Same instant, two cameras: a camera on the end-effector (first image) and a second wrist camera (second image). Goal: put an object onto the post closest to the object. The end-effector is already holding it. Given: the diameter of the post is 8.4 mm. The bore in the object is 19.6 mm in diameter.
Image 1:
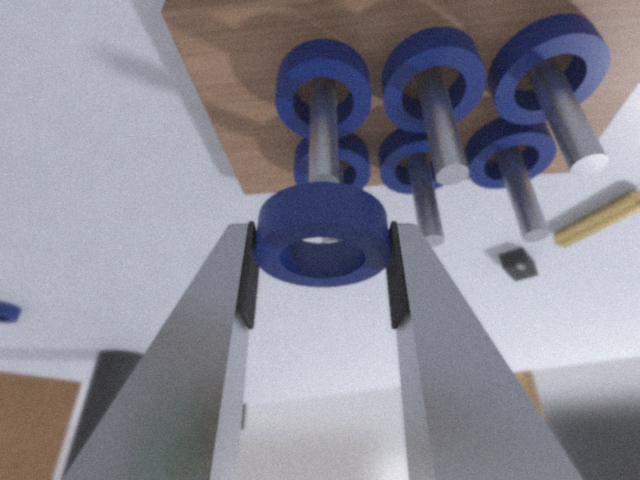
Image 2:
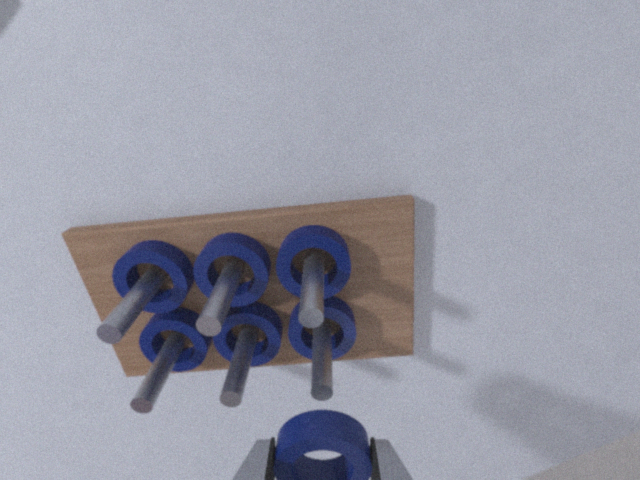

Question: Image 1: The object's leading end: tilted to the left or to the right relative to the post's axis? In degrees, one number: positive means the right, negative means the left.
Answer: 0
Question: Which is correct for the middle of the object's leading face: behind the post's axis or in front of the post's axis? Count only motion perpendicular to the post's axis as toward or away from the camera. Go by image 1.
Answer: In front
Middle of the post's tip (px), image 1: [323, 184]
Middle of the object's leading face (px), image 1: [322, 222]
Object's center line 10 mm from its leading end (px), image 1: [322, 258]
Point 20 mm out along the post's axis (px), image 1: [324, 246]
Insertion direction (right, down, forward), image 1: [0.00, -0.86, 0.50]
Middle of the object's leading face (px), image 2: [322, 440]
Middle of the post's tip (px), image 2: [321, 393]
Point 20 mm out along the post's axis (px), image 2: [321, 442]
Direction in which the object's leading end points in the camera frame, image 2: [0.00, -0.44, 0.90]
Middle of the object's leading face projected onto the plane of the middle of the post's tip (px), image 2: [322, 402]
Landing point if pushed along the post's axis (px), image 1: [322, 172]
